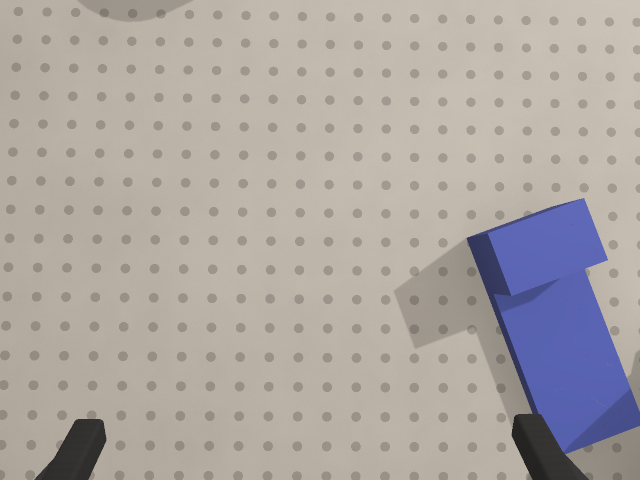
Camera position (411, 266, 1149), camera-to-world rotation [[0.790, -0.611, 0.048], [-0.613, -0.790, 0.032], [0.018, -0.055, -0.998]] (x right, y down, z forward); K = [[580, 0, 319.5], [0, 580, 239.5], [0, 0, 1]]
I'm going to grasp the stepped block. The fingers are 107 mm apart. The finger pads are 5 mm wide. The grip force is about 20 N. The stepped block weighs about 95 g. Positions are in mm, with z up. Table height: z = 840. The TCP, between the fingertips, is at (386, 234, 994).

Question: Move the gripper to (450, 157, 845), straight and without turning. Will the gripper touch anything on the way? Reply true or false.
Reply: true
